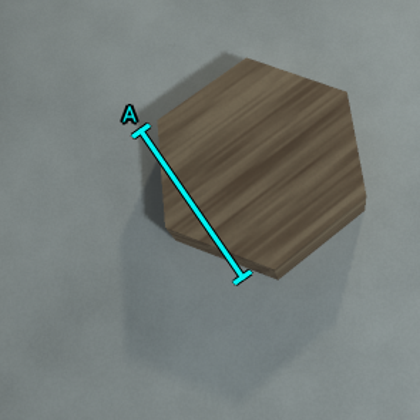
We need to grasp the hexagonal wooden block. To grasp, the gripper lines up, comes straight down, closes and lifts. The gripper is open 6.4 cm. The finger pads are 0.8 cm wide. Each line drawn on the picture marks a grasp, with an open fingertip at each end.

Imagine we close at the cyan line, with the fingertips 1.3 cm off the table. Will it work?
No
